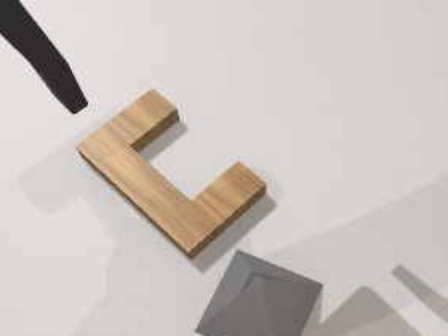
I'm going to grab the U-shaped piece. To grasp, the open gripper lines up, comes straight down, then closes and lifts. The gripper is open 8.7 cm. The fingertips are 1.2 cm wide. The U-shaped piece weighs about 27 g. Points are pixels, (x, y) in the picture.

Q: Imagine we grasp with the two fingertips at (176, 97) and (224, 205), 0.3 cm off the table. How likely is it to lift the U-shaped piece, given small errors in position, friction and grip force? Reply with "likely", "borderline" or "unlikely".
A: unlikely
